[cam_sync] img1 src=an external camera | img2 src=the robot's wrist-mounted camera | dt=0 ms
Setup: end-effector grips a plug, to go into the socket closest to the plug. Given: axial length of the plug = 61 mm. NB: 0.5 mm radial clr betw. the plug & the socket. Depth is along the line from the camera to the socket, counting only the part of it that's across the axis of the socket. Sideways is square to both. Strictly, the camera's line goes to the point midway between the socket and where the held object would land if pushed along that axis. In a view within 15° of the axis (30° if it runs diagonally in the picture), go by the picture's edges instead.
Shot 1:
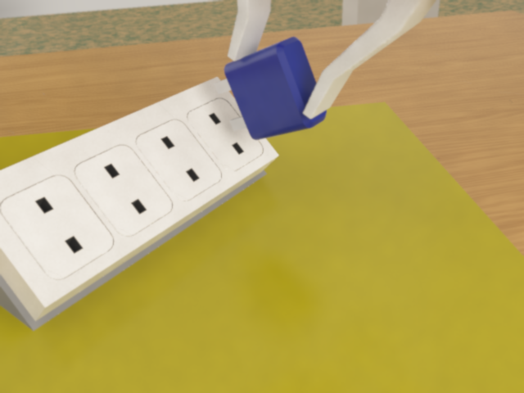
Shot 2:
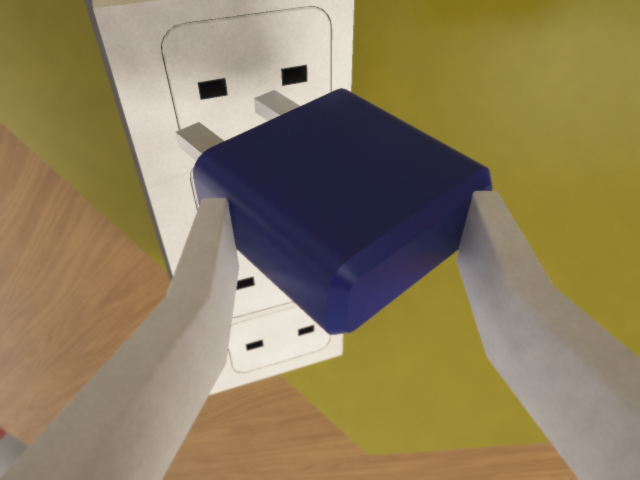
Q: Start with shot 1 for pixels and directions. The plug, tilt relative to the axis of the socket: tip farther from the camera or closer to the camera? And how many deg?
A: 9 degrees farther
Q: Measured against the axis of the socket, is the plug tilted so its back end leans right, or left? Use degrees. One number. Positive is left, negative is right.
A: -21
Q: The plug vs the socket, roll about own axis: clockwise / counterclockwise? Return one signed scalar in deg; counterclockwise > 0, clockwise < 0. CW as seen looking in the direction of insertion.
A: 0
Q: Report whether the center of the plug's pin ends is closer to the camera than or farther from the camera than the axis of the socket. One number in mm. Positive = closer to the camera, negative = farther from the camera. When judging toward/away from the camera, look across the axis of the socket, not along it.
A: -2.4
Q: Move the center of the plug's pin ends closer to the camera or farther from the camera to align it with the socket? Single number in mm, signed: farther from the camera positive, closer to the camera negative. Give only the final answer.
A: -2.4
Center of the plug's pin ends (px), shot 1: [225, 106]
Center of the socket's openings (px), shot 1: [226, 133]
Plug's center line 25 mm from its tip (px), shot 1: [255, 97]
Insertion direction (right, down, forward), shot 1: [-0.50, 0.43, 0.75]
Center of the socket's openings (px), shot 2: [254, 82]
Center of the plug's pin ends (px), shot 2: [227, 116]
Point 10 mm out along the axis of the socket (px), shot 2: [264, 99]
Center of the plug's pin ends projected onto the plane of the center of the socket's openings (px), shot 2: [216, 90]
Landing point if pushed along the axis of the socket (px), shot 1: [215, 119]
